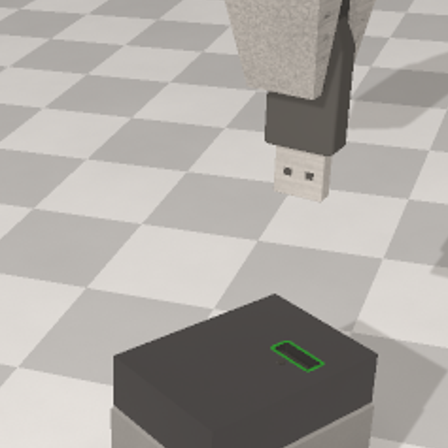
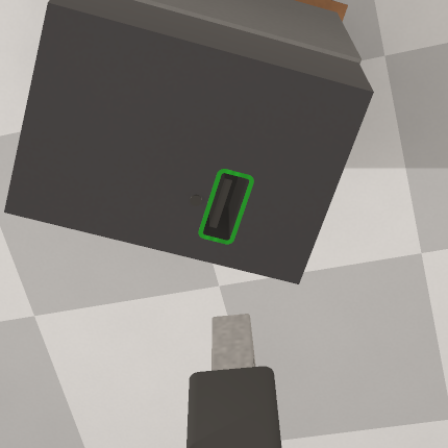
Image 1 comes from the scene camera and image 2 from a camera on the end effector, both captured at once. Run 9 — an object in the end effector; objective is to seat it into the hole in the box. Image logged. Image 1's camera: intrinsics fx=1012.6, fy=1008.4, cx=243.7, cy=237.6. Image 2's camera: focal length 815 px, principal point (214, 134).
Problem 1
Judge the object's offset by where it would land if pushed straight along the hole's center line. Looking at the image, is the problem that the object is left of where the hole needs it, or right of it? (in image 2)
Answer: It's right of it.

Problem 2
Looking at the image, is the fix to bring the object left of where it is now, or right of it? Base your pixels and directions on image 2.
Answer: The fix is to bring it left.

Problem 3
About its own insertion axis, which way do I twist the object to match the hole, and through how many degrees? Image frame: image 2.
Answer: Clockwise, through 22 degrees.

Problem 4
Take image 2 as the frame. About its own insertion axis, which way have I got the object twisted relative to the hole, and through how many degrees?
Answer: Counterclockwise, through 22 degrees.

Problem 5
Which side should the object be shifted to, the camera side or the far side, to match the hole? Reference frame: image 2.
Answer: The far side, 3 mm.

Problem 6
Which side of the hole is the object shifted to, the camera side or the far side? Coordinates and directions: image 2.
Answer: The camera side, 3 mm.
